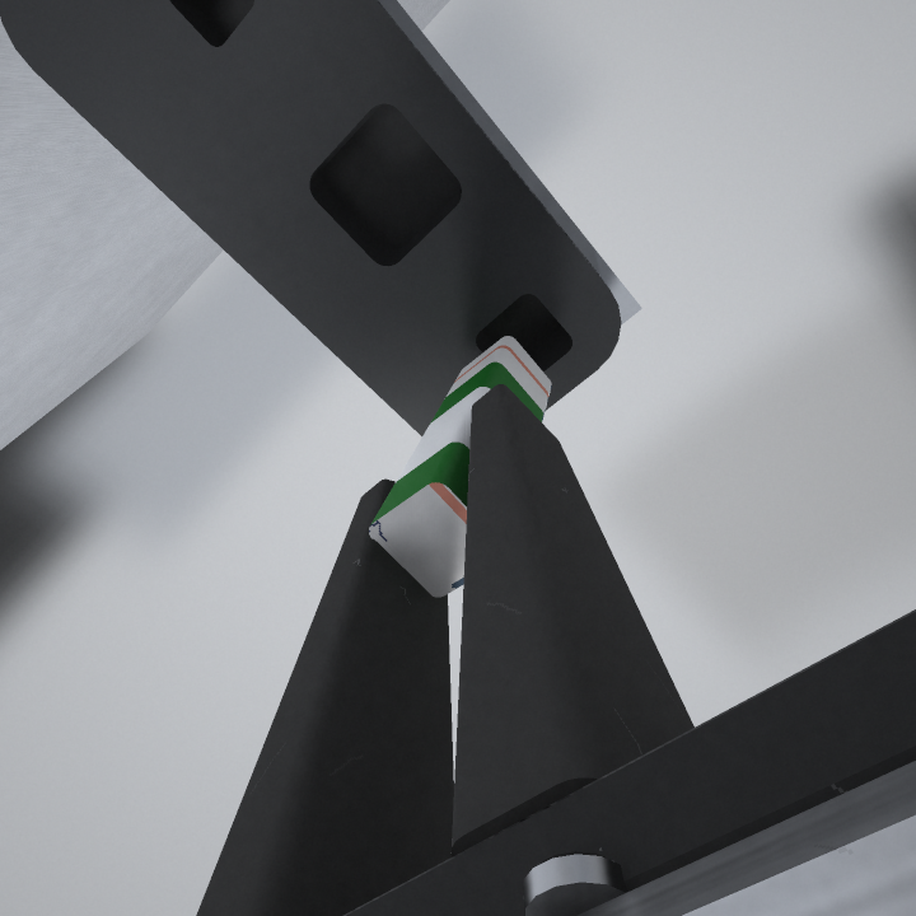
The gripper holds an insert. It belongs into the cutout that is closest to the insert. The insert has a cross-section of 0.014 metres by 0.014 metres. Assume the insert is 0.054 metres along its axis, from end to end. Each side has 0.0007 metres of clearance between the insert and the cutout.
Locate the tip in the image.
[505, 380]
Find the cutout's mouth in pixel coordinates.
[524, 342]
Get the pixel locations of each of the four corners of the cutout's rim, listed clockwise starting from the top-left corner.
[470, 339], [529, 288], [577, 344], [519, 391]
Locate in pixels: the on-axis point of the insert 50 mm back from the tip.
[444, 524]
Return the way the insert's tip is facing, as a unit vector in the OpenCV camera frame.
[0.22, -0.48, 0.85]
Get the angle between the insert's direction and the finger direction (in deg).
13°
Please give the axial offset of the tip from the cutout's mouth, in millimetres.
6.9 mm
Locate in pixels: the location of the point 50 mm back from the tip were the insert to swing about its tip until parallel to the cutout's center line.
[528, 528]
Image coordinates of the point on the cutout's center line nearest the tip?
[527, 354]
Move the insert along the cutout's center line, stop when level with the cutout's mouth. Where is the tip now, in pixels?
[503, 367]
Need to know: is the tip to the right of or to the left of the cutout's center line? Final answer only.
left
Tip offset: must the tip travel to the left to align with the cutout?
no
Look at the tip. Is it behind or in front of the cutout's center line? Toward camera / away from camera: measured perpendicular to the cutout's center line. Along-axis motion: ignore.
behind
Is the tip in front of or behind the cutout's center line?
behind
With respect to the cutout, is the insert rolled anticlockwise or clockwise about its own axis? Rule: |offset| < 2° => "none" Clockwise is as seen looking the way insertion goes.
none
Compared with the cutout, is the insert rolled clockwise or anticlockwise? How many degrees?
0°
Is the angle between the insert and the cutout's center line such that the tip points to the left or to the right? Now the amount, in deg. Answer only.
right, 13°
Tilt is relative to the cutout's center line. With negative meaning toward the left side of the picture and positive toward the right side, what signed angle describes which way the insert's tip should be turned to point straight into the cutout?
-13°
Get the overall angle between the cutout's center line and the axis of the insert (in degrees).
13°
